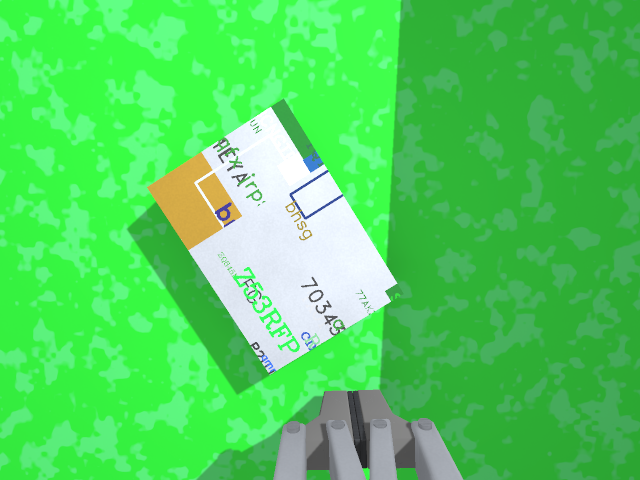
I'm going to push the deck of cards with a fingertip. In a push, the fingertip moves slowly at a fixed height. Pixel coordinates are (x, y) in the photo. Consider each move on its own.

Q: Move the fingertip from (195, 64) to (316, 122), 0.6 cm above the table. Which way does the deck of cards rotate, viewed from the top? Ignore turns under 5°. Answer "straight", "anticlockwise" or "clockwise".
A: clockwise

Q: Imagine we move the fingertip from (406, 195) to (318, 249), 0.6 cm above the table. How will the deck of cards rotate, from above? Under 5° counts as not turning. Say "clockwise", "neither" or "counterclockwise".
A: clockwise

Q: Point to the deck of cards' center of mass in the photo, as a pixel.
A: (279, 239)

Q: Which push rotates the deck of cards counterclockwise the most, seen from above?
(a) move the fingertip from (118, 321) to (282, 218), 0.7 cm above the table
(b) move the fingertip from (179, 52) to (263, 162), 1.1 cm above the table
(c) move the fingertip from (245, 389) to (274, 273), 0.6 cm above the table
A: (c)

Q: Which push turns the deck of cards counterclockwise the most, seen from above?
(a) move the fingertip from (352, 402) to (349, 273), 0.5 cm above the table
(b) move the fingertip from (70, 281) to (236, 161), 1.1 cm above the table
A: (a)

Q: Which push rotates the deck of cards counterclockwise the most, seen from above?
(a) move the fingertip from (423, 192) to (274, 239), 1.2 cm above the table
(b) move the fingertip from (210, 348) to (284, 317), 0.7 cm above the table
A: (b)
